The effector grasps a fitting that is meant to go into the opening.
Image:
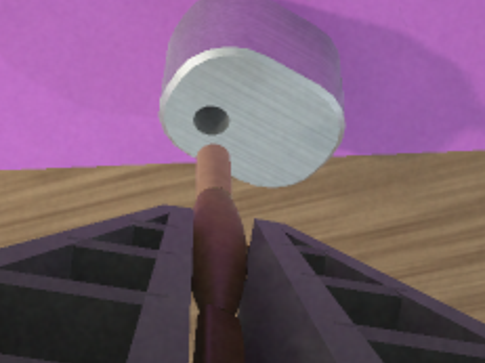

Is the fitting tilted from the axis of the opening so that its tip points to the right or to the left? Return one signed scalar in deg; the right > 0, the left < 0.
-3
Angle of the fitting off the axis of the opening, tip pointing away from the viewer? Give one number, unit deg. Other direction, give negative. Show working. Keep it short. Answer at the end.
If it were straight, the fitting would be seen about 39° from end-on
It's seen about 28° from end-on
Its rear end leans 39 - 28 = 11° toward the viewer, so its tip points away from the viewer
Answer: 11
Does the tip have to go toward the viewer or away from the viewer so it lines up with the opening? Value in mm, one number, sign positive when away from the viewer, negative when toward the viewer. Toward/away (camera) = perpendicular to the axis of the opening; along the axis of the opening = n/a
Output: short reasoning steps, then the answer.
Tip at (213, 156), opening at (211, 120)
Gap along the axis ≈ 11.8 mm
Pushed straight in, it lands at (216, 111)
Its miss has a component of 9.5 px toward the viewer
Scale that way ≈ 4.78 px/mm
Offset = 9.5 / 4.78 = 2.0 mm
Answer: 2.0
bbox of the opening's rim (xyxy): [193, 106, 229, 135]
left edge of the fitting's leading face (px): (199, 155)
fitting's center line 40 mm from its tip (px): (218, 307)
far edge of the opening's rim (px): (210, 135)
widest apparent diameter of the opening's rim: 36 px
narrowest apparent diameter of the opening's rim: 29 px
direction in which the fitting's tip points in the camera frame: [-0.02, -0.53, 0.85]
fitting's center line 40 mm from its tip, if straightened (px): (197, 351)
